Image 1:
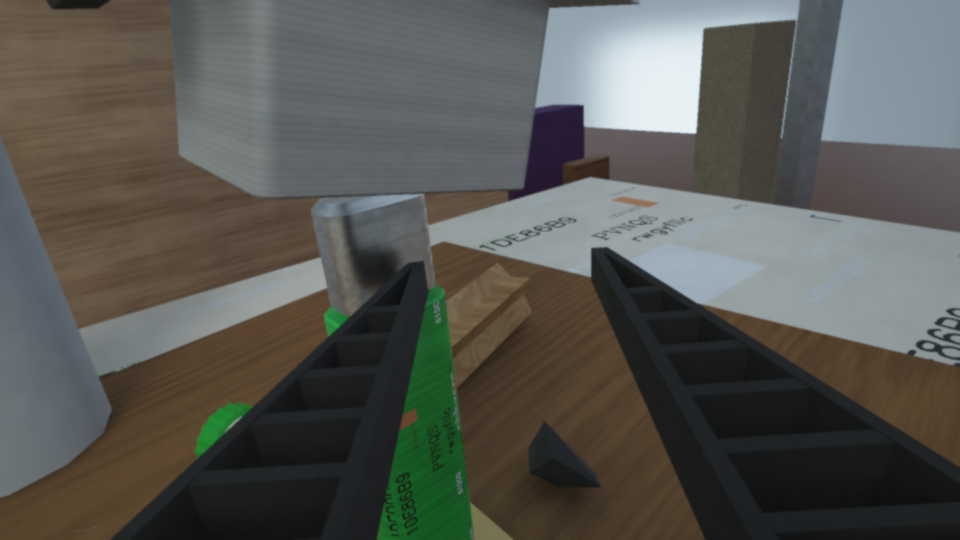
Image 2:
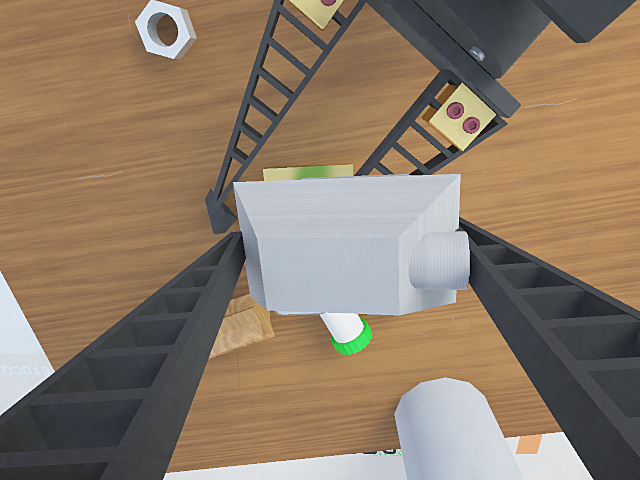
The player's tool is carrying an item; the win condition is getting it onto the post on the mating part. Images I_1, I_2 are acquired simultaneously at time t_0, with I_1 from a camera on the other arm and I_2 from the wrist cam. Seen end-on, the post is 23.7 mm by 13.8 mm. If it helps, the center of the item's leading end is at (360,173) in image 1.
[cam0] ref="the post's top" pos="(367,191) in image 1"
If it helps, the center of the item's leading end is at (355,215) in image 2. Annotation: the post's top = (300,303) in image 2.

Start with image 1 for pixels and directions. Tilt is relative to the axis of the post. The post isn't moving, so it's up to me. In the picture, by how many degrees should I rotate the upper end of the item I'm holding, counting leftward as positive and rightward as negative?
12.1°
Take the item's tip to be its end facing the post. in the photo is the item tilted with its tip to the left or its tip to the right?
left
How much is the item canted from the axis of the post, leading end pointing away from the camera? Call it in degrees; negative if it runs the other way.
-1.4
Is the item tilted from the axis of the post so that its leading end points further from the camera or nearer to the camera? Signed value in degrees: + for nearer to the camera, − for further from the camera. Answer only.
+1.4
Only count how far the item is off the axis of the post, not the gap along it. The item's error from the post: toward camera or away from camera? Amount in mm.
Toward camera, 45.2 mm.
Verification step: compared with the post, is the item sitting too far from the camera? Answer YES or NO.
NO
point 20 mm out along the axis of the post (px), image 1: (350,92)
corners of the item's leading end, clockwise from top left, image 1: (175,155), (415,159), (529,190), (258,201)
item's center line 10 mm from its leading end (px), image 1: (364,90)
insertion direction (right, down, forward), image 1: [0.08, 0.92, 0.38]
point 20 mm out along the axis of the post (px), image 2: (297,335)
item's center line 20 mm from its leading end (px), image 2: (346,236)
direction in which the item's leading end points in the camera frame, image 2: [0.21, -0.34, 0.92]
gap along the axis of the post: 12.2 mm
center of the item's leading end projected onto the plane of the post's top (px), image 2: (353,203)
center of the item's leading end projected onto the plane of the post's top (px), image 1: (376,262)
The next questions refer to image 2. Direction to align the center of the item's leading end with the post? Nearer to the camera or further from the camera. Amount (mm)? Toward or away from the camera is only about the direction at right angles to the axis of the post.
further, 40.7 mm
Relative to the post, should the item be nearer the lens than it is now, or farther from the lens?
Farther
